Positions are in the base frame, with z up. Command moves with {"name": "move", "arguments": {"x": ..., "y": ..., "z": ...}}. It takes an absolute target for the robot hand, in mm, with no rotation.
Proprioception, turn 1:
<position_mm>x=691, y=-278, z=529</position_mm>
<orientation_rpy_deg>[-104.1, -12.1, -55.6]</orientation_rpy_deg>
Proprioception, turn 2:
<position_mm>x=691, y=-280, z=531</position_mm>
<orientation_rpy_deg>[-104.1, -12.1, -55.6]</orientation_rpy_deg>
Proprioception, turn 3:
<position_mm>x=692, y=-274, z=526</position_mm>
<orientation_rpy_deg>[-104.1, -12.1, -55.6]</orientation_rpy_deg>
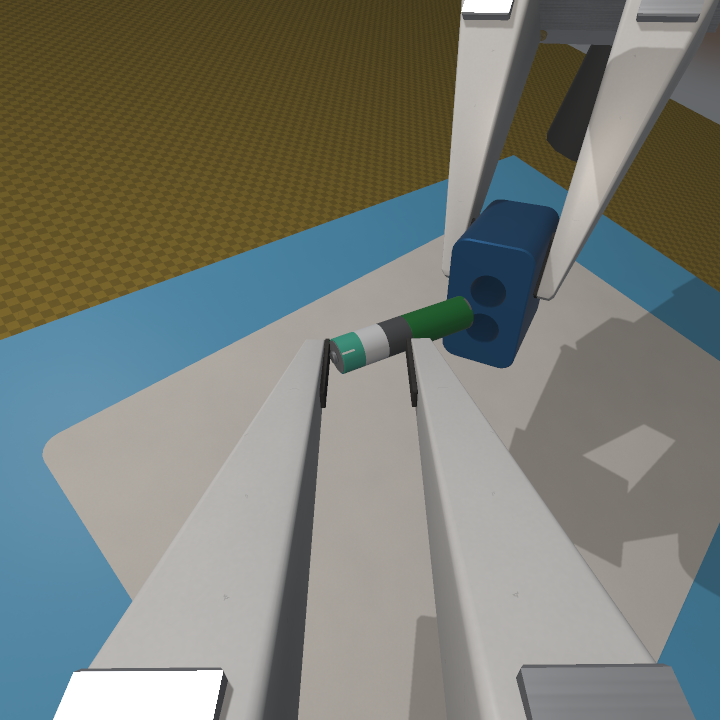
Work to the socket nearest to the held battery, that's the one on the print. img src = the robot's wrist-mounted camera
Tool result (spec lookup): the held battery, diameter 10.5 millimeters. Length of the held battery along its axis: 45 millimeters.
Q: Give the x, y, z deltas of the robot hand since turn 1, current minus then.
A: x=1, y=4, z=-3
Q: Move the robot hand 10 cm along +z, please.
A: {"name": "move", "arguments": {"x": 692, "y": -274, "z": 626}}
